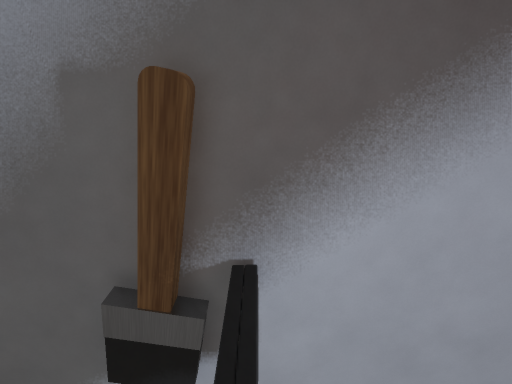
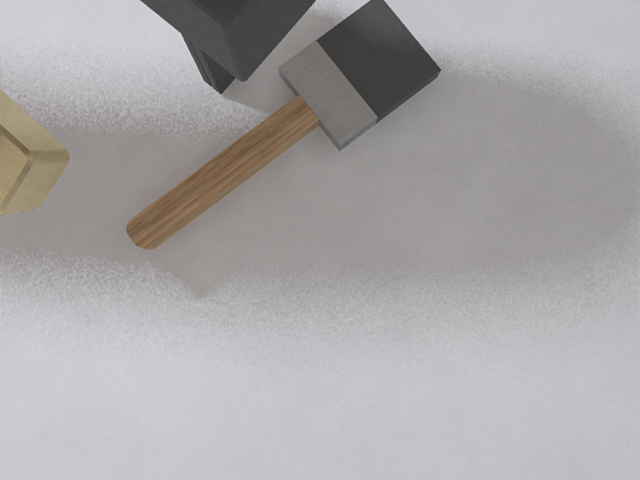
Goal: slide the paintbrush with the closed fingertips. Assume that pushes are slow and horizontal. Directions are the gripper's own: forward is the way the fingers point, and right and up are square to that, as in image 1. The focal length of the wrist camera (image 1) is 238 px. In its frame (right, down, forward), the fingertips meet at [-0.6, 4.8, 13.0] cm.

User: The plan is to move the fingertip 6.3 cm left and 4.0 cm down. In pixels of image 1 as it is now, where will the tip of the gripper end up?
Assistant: [147, 332]

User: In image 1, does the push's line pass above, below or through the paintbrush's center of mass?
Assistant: Below it

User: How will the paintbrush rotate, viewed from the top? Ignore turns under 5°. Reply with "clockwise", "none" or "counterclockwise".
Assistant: clockwise
